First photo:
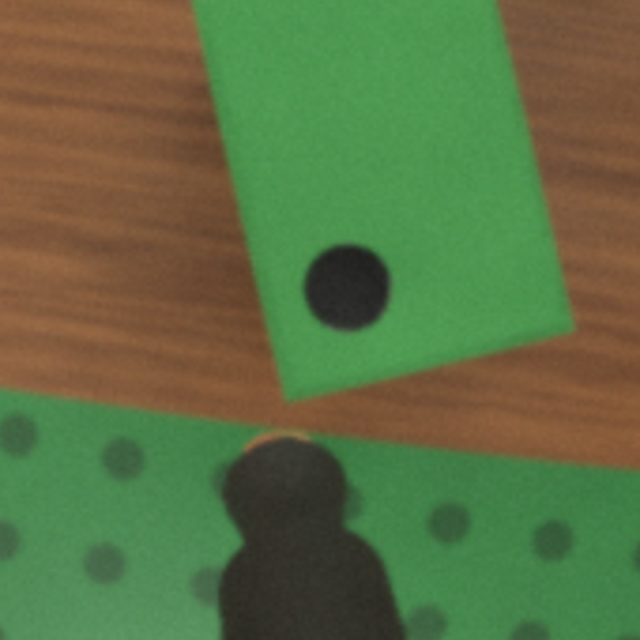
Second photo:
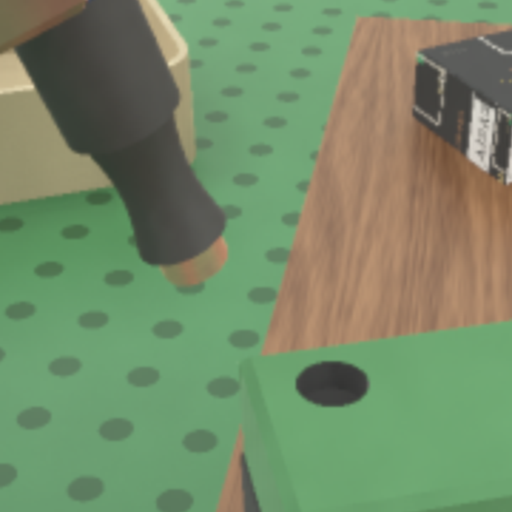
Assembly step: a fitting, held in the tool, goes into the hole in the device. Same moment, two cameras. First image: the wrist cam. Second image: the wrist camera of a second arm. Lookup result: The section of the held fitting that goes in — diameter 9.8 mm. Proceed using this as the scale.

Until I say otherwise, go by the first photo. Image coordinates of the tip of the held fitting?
[281, 468]

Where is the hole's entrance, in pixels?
[347, 288]

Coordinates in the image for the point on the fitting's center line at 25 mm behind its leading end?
[305, 602]

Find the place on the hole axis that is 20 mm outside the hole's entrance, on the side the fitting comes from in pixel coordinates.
[359, 293]

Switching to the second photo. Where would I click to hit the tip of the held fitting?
[196, 263]

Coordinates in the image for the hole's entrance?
[332, 383]

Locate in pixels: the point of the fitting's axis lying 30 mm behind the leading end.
[99, 69]

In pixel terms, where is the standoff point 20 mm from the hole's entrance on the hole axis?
[334, 263]

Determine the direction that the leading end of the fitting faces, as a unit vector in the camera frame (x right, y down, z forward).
[0.31, 0.61, 0.73]

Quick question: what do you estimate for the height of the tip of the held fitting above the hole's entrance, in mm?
15 mm

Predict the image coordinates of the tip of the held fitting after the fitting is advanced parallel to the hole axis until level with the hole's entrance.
[204, 349]

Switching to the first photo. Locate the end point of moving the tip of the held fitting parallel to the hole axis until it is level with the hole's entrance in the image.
[281, 446]

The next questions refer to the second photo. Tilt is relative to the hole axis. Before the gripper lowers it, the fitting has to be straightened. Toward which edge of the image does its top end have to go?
Right

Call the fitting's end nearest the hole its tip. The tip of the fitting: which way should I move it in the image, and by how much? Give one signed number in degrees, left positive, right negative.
19°

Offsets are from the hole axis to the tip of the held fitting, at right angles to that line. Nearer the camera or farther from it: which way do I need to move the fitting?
Nearer the camera.

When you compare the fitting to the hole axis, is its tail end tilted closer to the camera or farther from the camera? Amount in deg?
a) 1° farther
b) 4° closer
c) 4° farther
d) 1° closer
b

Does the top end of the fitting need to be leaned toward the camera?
No

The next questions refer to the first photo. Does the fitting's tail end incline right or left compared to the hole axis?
Right

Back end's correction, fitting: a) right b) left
b

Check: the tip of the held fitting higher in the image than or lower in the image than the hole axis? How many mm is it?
Lower, 19 mm

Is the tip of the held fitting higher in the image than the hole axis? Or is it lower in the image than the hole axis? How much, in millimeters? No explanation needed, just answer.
Lower, 19 mm
